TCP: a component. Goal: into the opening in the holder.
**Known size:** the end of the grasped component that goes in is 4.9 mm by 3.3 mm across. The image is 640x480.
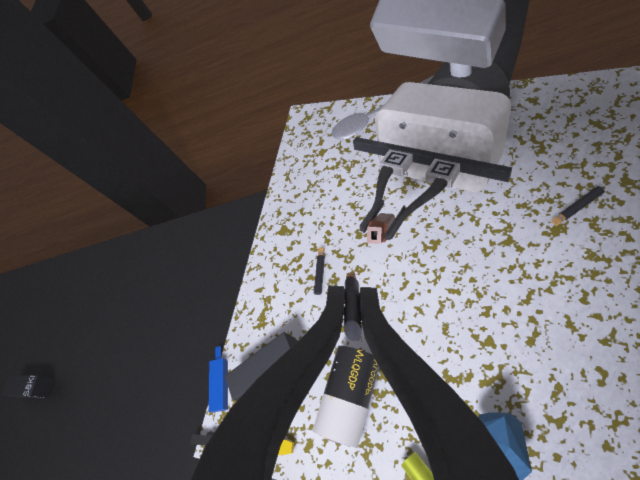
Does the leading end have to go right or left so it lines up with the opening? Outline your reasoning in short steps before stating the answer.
Leading end at (351,277), opening at (374,235)
Gap along the axis ≈ 70.5 mm
Pushed straight in, it lands at (383,239)
Its miss has a component of 9.2 px right
Scale that way ≈ 1.77 px/mm
Offset = 9.2 / 1.77 = 5.2 mm
So: Left
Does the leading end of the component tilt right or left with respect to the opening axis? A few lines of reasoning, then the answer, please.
Leading end at (351,277)
30 mm back along its center line: (352,310)
If it were straight, that would be at (329,304)
The difference has a component of 21.9 px right
At about 2.9 px/mm, that's 21.9 / 2.9 = 7.6 mm
Its rear end leans asin(7.6 / 30) = 15° that way, so its leading end points left
So: Left
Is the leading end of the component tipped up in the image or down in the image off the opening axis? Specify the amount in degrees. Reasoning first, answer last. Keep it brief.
Leading end at (351,277)
30 mm back along its center line: (352,310)
If it were straight, that would be at (329,304)
The difference has a component of 5.2 px down in the image
At about 2.79 px/mm, that's 5.2 / 2.79 = 1.9 mm
Its rear end leans asin(1.9 / 30) = 4° that way, so its leading end points up in the image
So: Up, 4°
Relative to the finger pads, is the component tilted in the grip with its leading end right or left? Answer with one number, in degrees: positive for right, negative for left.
0
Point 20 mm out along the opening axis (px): (366,243)
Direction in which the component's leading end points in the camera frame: [0.07, -0.29, 0.96]
